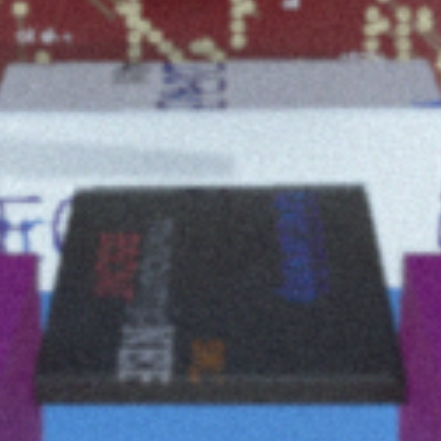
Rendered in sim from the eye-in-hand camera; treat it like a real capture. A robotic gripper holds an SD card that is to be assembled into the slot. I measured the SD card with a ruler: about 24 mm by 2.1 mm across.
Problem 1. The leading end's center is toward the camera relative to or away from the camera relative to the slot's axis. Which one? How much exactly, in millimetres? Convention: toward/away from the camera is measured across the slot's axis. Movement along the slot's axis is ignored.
toward, 2.5 mm

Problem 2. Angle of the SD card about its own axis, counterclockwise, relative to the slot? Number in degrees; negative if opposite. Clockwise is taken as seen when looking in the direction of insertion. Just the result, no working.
-1

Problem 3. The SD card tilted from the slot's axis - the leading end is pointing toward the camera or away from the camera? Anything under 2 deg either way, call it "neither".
neither

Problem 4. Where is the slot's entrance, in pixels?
[218, 202]

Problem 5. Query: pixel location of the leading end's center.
[220, 204]

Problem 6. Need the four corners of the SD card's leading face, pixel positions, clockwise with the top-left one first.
[72, 192], [368, 192], [367, 216], [73, 216]

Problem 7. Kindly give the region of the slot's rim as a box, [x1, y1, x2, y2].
[72, 185, 364, 219]

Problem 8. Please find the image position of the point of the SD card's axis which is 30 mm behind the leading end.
[220, 378]

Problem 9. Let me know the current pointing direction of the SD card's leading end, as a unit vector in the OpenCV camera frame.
[0.00, -0.27, 0.96]

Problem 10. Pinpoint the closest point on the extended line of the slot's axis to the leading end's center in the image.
[218, 232]

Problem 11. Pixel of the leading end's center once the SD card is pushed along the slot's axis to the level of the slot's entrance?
[220, 175]

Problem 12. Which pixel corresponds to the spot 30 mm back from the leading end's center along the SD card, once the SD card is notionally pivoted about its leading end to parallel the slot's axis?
[220, 378]

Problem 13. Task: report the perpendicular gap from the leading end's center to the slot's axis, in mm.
2.5 mm
